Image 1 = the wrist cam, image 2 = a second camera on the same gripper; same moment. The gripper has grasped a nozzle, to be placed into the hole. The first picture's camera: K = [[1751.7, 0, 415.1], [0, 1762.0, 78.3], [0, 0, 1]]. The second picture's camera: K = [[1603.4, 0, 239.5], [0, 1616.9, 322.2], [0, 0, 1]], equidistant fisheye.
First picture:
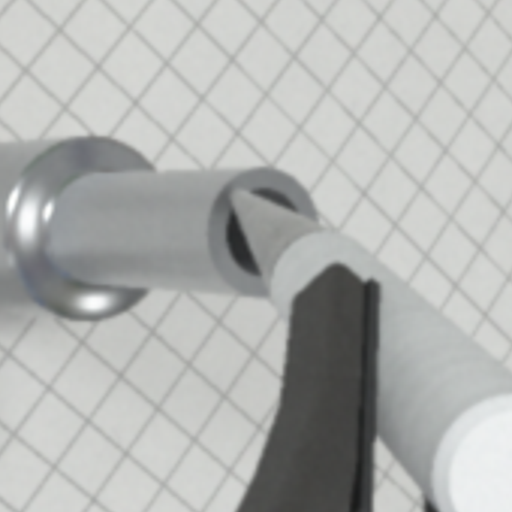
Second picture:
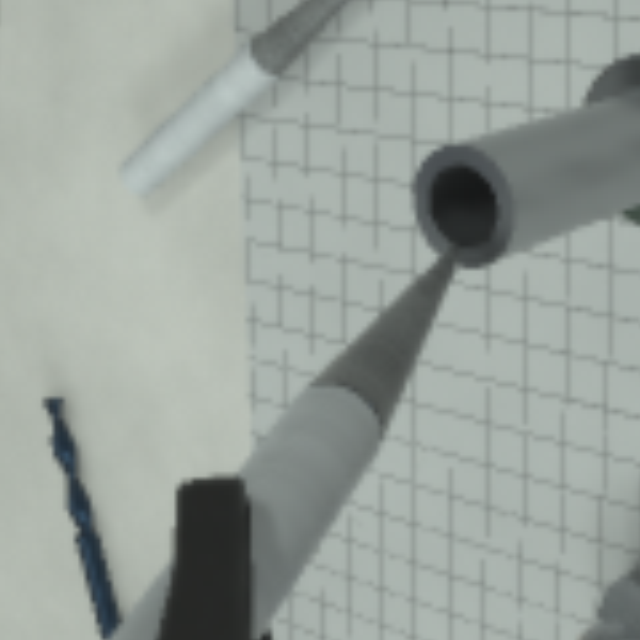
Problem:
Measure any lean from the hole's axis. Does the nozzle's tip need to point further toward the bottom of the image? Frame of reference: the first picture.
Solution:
Yes
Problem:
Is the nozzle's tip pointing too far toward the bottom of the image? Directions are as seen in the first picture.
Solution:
No
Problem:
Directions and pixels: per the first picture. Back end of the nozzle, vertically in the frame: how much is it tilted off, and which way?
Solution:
11°, down
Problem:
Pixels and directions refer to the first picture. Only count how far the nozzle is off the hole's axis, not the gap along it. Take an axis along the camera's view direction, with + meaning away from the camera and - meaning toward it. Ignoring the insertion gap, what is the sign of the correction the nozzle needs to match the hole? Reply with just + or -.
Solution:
+
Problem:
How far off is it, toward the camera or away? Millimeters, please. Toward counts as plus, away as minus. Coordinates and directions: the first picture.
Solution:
+4.6 mm
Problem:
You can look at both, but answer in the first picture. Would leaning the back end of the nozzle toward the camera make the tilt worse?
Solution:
Yes
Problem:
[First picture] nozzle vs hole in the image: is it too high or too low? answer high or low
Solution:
high
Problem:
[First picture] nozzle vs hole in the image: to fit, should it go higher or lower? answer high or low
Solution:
low
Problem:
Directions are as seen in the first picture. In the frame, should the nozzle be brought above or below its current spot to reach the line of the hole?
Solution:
Below
